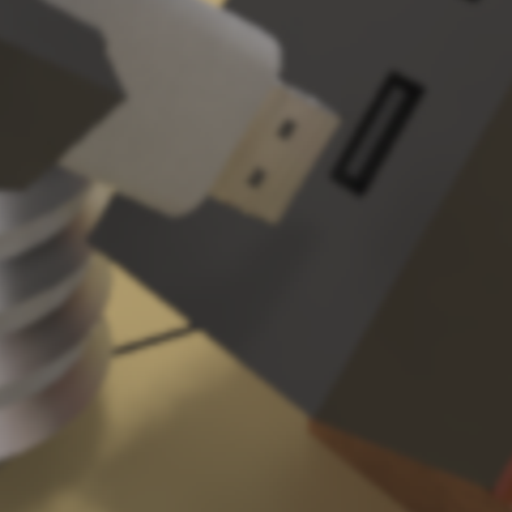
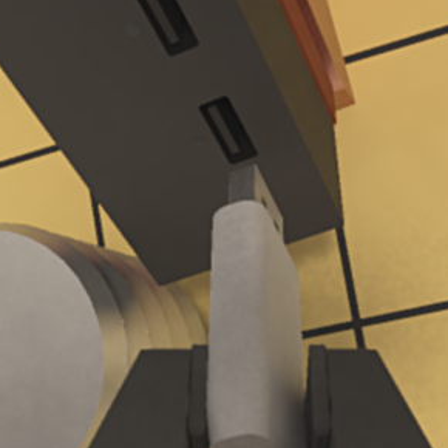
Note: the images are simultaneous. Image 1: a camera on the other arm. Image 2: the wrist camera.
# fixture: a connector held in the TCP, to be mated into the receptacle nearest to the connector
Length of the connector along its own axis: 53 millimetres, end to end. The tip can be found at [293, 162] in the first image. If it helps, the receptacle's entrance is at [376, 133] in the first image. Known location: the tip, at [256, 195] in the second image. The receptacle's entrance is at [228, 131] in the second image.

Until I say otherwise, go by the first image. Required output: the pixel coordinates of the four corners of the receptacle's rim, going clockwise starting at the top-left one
[390, 67], [428, 87], [362, 200], [326, 177]
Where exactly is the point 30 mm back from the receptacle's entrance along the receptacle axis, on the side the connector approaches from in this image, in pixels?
[180, 29]
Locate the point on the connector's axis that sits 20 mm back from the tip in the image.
[157, 93]
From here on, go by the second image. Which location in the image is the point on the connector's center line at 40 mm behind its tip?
[258, 391]
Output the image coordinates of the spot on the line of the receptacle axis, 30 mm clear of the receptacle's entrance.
[226, 256]
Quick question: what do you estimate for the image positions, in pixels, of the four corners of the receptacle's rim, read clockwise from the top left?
[197, 106], [226, 94], [259, 155], [230, 165]
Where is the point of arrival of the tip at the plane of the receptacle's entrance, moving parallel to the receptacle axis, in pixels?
[256, 154]
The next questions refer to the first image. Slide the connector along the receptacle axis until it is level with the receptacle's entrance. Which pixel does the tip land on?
[361, 195]
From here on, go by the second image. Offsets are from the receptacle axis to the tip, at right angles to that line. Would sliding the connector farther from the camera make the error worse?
Yes
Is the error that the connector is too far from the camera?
Yes
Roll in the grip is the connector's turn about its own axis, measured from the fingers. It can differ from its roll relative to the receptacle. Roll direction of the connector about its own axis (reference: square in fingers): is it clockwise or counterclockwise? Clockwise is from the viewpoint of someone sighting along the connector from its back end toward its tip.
counterclockwise
